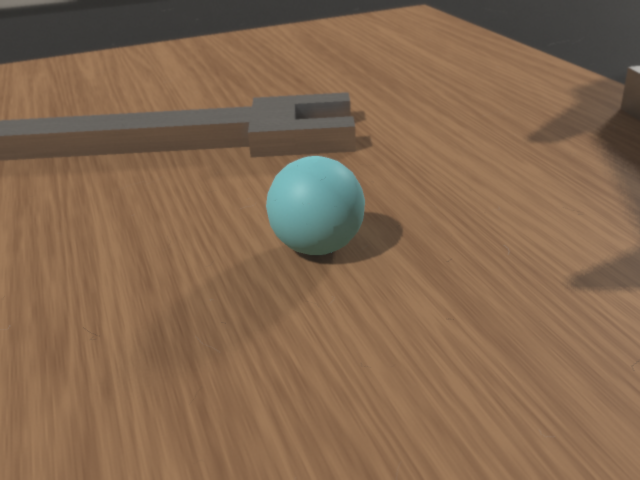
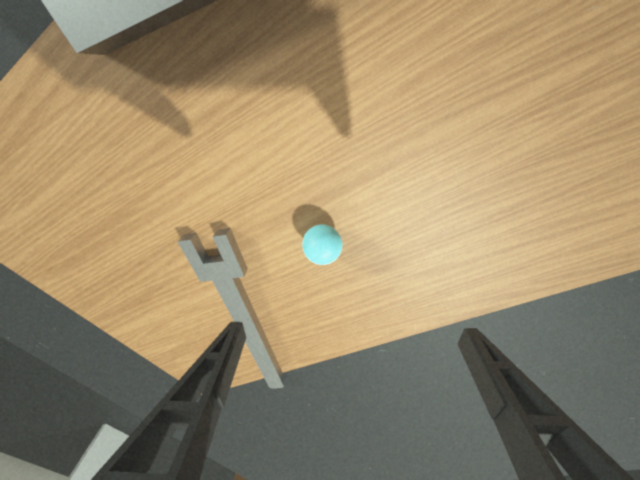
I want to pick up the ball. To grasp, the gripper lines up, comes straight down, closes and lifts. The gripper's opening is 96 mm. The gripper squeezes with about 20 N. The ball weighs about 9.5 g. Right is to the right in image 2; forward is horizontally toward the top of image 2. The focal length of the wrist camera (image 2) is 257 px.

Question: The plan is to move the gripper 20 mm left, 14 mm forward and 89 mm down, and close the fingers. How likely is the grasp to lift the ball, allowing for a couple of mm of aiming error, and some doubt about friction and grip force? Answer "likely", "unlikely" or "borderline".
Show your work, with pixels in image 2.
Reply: Open fingertips: [248, 212] and [384, 213]
Their height above the table: 20 mm
Way in: clear.
Between the pads: nothing. They close 10 mm to the side of it.
Answer: unlikely

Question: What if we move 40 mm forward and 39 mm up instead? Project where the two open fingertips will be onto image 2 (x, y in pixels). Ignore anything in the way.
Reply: [173, 358] and [582, 372]

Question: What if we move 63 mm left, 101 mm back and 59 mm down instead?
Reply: [211, 345] and [321, 349]
